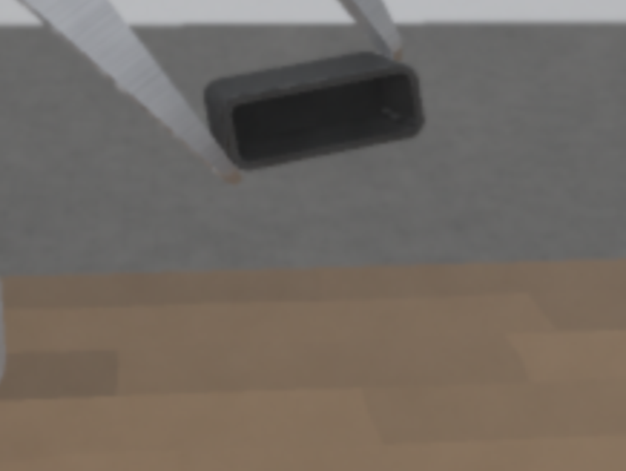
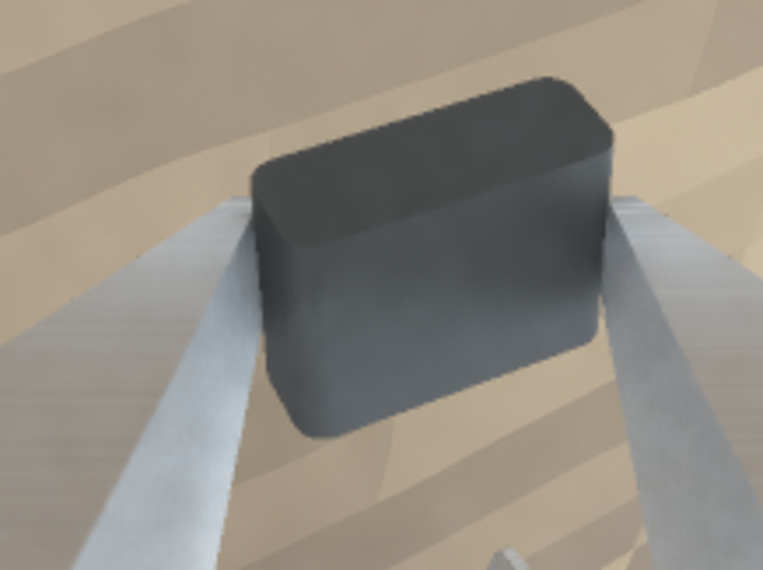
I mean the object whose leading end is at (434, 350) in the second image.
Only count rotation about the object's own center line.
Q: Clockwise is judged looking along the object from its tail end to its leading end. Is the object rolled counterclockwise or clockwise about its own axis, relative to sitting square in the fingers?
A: counterclockwise
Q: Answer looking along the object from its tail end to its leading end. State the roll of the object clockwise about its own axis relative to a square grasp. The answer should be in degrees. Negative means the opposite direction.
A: -26.1
